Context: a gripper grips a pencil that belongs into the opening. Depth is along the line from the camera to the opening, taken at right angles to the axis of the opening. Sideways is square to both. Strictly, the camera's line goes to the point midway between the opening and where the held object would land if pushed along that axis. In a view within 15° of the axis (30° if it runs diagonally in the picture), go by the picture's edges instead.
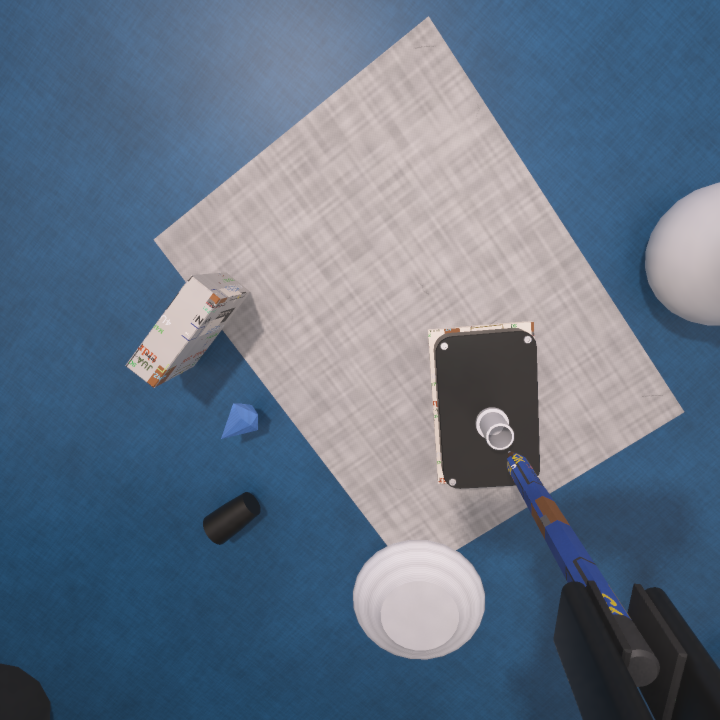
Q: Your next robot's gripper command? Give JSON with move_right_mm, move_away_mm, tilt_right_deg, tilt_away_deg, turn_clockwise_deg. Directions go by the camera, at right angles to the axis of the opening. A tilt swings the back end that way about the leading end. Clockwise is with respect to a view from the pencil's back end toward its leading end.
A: {"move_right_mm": -0.3, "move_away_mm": 0.7, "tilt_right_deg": 0, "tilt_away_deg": 1, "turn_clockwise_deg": 0}

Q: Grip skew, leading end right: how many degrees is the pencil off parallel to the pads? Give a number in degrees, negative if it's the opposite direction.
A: 0

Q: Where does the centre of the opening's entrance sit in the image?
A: (500, 437)

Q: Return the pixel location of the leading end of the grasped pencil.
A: (509, 451)

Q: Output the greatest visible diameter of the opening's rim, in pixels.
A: 24 px

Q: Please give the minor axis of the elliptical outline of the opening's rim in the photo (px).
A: 22 px

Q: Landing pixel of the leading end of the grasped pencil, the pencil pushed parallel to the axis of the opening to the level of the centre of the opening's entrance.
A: (500, 435)

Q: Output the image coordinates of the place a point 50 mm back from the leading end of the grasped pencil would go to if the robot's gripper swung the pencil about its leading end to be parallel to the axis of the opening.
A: (535, 494)

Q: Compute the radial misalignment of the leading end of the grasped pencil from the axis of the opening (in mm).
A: 0.7 mm
